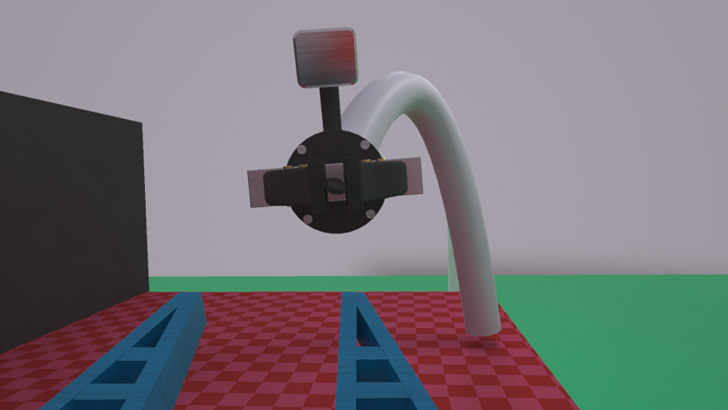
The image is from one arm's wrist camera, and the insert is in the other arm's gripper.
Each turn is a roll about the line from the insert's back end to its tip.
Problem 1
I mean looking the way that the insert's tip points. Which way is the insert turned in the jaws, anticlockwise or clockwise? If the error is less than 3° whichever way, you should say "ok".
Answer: anticlockwise
